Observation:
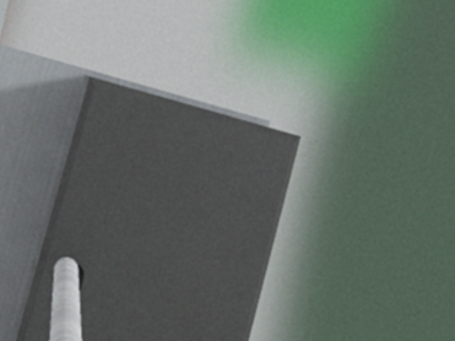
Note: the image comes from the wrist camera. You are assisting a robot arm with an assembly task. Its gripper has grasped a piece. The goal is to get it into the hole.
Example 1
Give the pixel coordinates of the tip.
x=66, y=280
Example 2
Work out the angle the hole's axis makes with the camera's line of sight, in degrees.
16 degrees
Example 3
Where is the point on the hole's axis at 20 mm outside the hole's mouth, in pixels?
x=70, y=316
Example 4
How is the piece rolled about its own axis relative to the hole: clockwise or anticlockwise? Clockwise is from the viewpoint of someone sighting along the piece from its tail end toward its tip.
anticlockwise
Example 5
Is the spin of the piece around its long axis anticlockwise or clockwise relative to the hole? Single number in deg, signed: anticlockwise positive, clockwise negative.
17
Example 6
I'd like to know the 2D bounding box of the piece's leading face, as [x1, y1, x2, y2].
[54, 257, 78, 303]
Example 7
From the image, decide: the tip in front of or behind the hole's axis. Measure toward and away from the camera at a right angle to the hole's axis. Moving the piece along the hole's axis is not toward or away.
in front
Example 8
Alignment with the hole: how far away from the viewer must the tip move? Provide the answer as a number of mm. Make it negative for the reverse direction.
3.7
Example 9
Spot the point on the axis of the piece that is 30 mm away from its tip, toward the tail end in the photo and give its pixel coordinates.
x=66, y=332
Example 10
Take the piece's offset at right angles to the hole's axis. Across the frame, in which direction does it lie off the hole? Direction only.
left
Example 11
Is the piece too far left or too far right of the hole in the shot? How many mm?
Left, 0.7 mm
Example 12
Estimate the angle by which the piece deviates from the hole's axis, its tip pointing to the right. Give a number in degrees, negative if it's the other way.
0
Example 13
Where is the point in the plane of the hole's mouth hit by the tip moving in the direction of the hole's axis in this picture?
x=66, y=268
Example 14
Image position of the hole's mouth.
x=69, y=285
